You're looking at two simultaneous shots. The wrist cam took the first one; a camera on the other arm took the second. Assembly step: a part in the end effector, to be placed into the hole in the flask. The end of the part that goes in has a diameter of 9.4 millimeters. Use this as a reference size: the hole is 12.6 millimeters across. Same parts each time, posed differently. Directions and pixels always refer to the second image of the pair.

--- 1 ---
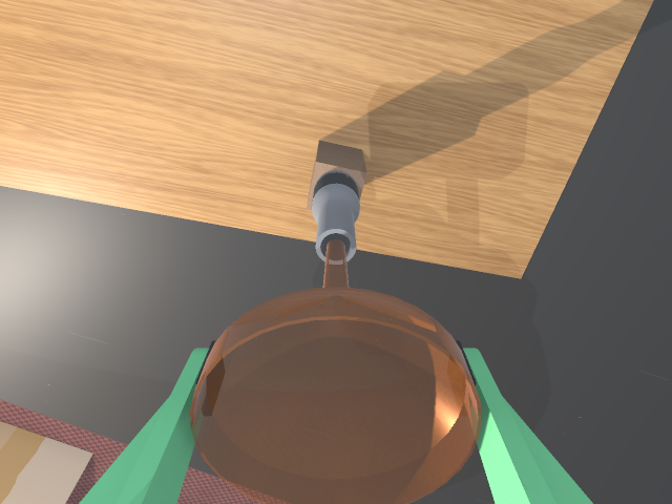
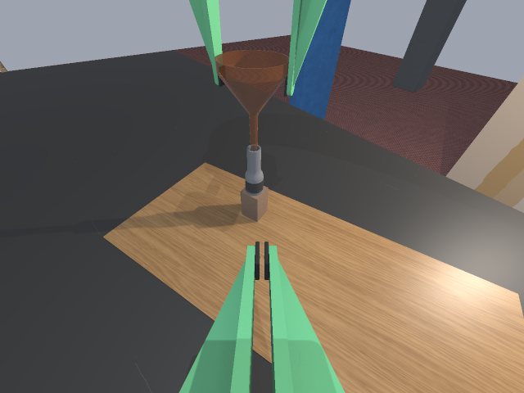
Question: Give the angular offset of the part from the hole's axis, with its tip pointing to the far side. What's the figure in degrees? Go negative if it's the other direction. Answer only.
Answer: 0
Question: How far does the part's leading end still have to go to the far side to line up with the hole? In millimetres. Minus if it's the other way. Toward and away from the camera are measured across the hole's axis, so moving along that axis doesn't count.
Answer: 0
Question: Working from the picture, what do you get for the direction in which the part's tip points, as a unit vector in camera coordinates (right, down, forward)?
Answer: [-0.02, 0.71, 0.70]

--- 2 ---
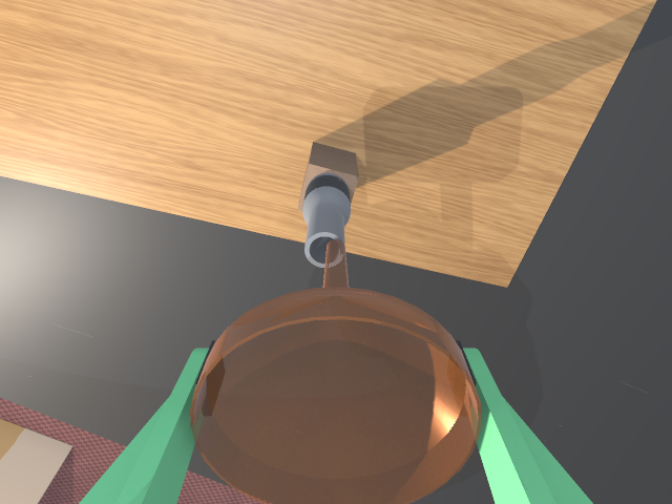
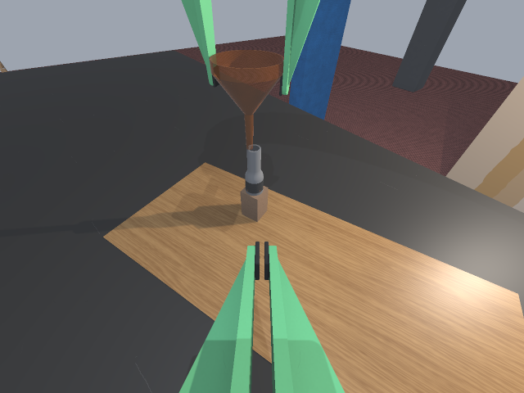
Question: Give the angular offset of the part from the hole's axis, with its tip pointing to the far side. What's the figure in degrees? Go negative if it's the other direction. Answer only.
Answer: 0
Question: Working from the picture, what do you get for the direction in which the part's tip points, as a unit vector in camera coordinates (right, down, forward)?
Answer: [-0.02, 0.71, 0.70]

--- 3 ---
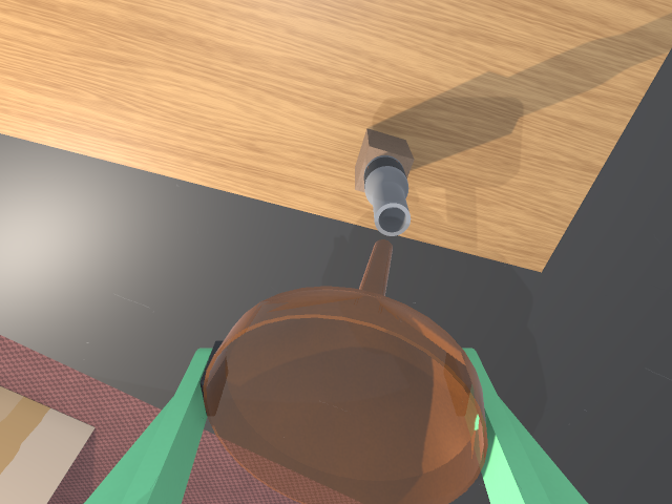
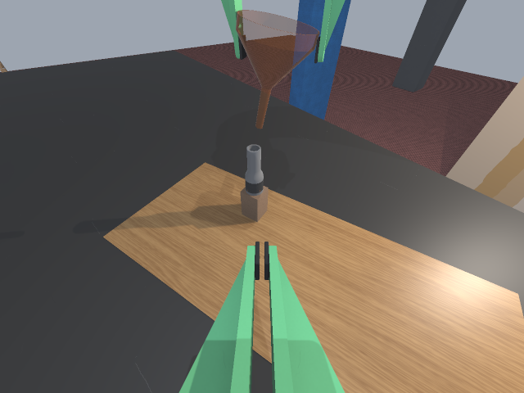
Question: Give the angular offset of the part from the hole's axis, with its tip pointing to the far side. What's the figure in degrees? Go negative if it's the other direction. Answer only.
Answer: 3
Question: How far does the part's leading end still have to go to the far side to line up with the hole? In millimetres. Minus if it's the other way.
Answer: 1
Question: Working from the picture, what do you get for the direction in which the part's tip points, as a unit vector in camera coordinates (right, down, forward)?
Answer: [-0.18, 0.67, 0.72]

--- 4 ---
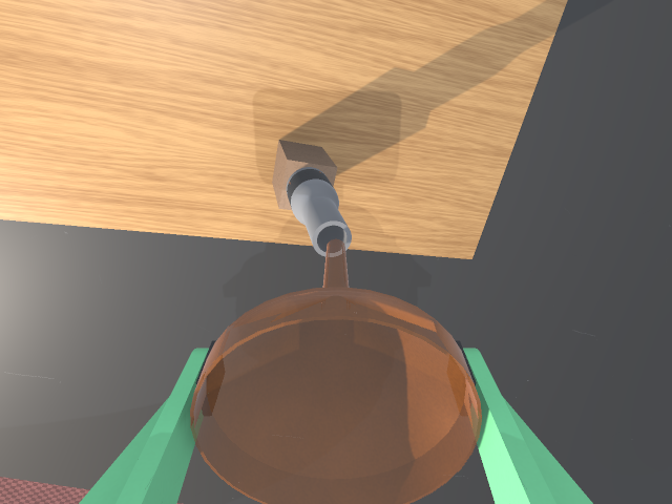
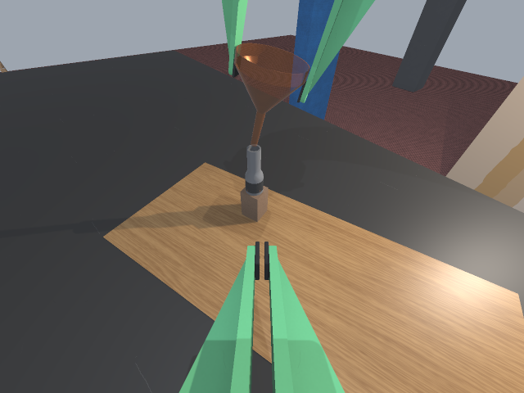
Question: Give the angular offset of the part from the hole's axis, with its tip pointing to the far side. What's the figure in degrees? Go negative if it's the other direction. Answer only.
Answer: 4
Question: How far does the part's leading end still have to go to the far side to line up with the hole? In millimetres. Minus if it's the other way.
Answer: -2
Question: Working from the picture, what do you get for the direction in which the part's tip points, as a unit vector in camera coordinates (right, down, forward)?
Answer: [-0.22, 0.65, 0.73]
